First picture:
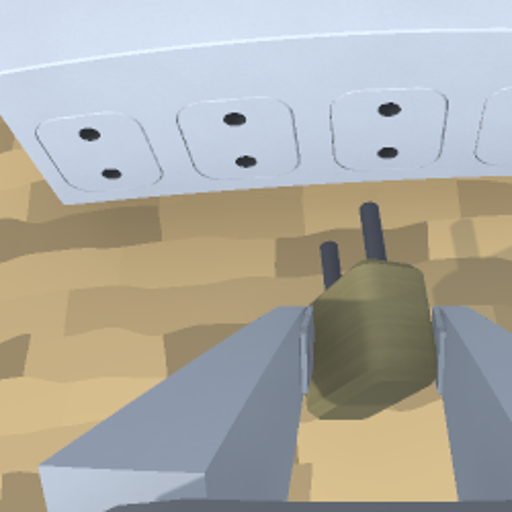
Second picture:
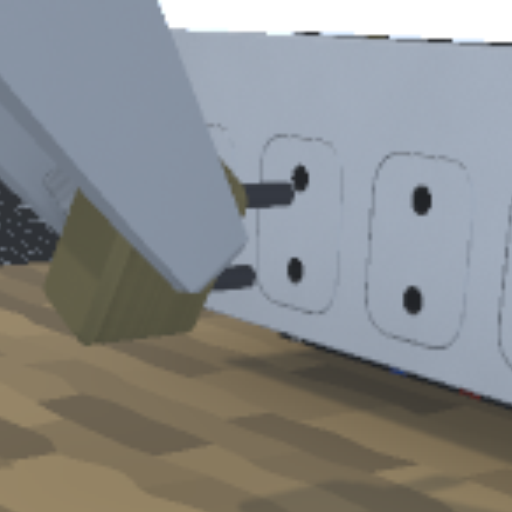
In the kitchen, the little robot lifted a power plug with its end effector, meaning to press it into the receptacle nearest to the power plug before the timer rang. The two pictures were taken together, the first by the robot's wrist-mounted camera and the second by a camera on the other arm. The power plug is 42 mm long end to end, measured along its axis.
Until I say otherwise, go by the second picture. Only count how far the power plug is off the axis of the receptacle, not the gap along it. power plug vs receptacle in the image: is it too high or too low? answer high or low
high

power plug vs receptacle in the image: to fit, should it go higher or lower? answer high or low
low

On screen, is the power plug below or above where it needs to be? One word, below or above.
above

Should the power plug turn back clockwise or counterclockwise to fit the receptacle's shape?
counterclockwise

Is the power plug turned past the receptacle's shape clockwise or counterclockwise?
clockwise

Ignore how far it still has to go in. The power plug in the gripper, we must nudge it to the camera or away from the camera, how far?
To the camera, 10.8 mm.

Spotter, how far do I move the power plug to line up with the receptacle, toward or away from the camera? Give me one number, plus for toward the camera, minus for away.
+10.8 mm

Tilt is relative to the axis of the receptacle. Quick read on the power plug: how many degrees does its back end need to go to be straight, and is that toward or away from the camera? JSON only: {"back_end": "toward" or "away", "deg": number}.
{"back_end": "away", "deg": 4}

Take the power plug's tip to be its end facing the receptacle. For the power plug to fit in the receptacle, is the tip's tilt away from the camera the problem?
Yes

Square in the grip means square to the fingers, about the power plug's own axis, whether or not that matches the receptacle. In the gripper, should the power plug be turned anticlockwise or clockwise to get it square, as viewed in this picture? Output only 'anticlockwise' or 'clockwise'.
anticlockwise

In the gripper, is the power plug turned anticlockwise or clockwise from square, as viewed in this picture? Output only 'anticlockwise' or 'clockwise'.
clockwise
